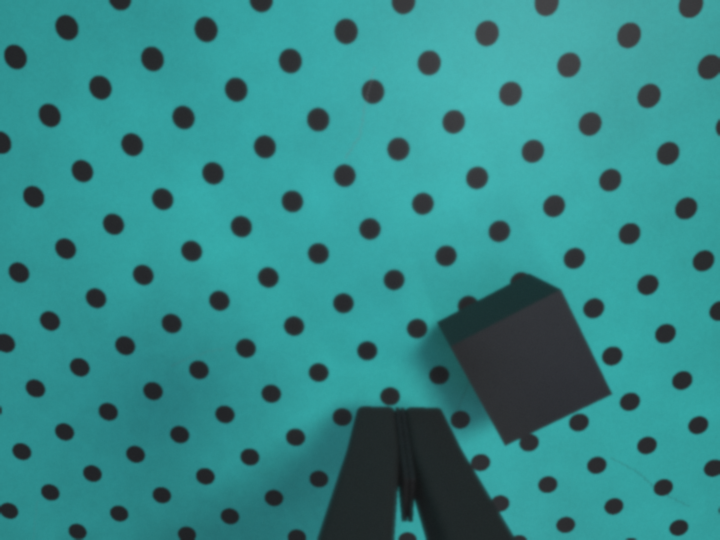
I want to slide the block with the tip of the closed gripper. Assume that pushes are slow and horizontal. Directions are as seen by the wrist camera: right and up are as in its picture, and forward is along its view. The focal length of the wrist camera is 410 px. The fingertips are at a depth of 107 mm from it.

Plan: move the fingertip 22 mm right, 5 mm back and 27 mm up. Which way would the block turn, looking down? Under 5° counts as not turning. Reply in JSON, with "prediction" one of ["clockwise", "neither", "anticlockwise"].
{"prediction": "clockwise"}
